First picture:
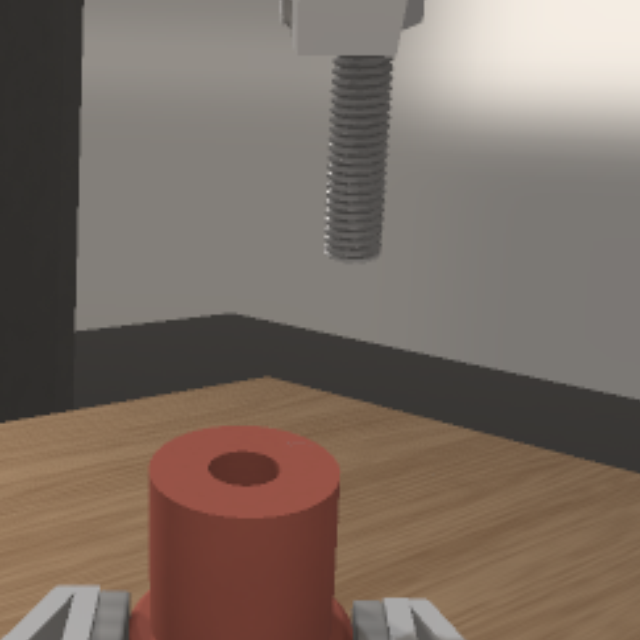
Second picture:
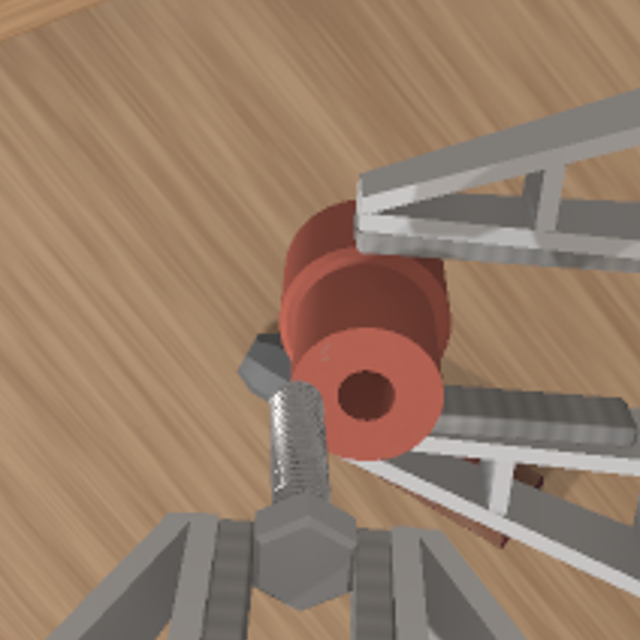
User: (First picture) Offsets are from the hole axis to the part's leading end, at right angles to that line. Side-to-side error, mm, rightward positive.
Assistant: 6.7 mm
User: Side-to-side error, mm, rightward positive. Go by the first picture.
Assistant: 6.7 mm
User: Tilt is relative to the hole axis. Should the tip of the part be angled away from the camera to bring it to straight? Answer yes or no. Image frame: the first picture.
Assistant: no
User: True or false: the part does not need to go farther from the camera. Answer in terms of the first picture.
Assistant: True
